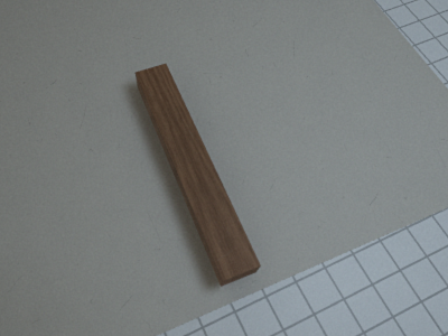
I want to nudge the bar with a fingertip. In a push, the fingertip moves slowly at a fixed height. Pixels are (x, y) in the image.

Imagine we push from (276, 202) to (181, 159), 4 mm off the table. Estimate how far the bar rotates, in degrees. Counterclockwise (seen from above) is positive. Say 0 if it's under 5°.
0
